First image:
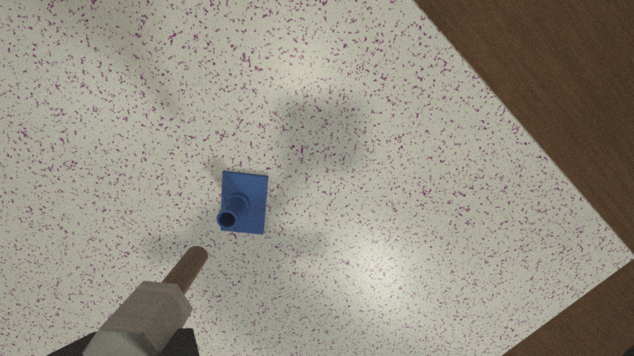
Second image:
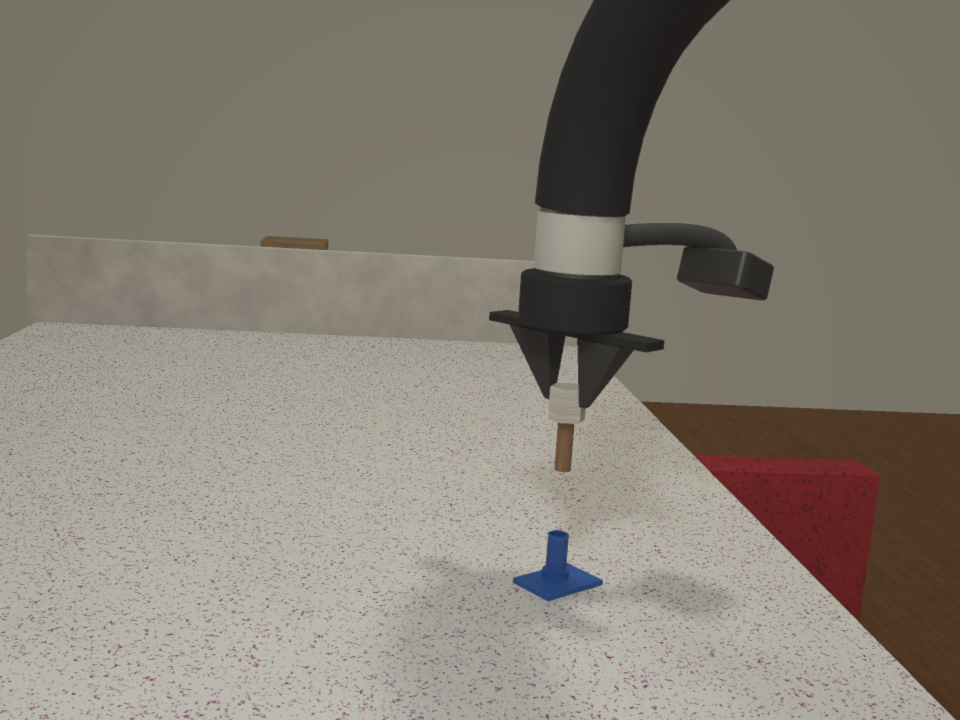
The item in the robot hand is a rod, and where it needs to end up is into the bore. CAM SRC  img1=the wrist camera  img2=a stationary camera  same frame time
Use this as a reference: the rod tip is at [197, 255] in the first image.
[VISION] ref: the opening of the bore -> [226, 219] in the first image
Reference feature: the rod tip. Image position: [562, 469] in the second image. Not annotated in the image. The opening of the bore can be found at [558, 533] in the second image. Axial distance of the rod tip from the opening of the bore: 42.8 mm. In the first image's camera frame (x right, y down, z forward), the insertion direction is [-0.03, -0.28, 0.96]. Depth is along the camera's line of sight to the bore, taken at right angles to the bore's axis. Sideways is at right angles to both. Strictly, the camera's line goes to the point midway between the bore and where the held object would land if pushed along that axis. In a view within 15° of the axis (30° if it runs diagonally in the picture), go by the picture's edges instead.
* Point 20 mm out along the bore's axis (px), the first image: [216, 234]
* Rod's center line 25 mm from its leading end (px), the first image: [172, 289]
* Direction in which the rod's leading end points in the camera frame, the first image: [-0.03, -0.28, 0.96]
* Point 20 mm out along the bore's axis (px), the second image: [560, 504]
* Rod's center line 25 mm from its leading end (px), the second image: [565, 432]
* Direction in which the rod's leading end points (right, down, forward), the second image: [-0.06, 0.98, 0.20]
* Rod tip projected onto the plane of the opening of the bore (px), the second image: [557, 532]
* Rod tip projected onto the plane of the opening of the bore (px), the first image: [224, 218]
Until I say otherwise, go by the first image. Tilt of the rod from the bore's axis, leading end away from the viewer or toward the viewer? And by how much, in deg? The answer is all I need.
0.0°
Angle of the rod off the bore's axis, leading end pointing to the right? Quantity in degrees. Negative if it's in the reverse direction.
0.0
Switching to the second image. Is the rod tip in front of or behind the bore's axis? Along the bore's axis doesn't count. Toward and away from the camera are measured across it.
Behind
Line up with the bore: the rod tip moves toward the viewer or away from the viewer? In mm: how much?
1.8 mm toward
